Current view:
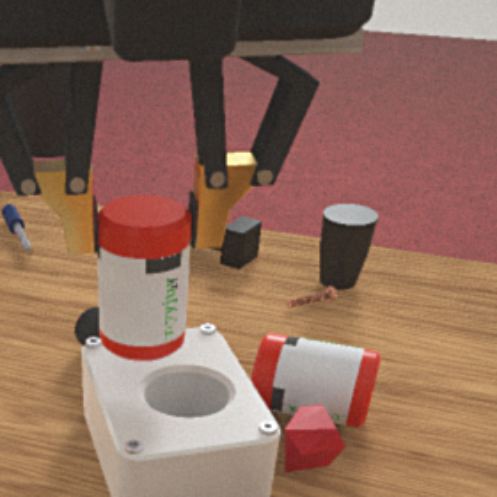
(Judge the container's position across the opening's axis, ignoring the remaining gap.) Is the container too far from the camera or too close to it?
Too far from the camera, by 7 mm.
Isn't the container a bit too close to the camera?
No
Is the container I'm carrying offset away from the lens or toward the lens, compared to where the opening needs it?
It's offset away from the lens.
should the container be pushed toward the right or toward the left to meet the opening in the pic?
toward the right
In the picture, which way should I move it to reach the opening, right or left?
right
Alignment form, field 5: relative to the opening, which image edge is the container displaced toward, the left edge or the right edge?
Left edge
